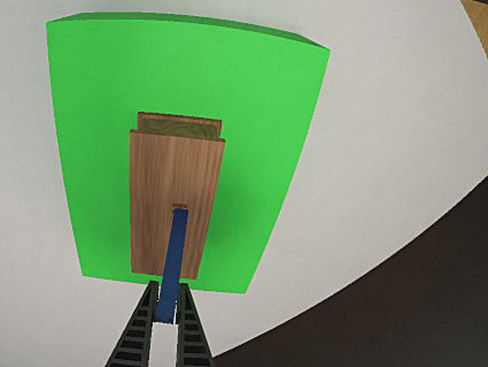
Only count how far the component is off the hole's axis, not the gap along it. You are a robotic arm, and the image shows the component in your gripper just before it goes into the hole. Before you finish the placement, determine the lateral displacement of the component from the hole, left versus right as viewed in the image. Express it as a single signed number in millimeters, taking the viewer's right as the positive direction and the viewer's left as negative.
+1 mm
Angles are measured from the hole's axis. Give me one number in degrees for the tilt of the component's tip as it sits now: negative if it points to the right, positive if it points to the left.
-3°
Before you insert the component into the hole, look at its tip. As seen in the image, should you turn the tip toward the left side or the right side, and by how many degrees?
The left side, 3 degrees
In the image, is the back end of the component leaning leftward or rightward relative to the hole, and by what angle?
Leftward, 3°
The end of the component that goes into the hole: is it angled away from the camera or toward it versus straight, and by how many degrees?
Toward the camera, 2°
